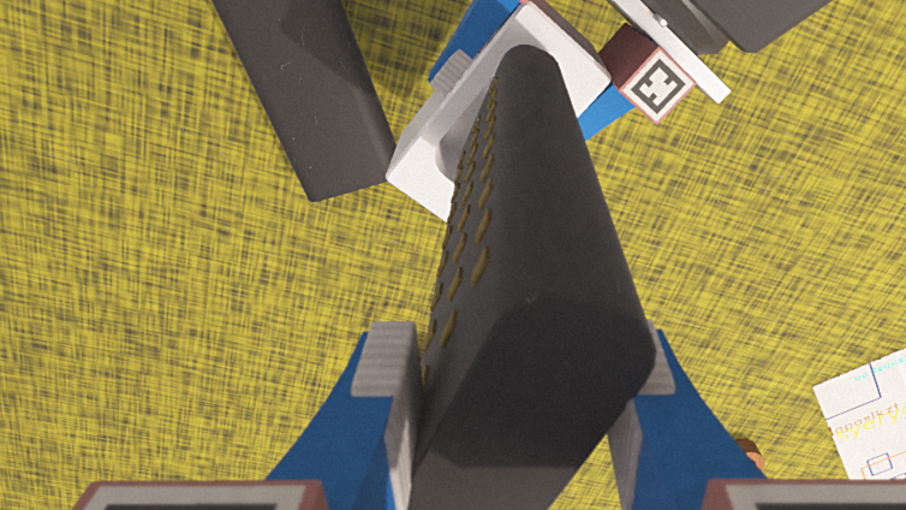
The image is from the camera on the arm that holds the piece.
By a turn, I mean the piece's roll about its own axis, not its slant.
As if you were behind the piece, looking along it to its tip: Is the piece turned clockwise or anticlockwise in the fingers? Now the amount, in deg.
clockwise, 25°
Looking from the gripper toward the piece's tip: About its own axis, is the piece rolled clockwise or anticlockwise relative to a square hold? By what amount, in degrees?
clockwise, 25°
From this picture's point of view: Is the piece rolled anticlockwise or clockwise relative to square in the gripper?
clockwise
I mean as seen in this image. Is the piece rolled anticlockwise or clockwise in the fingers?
clockwise
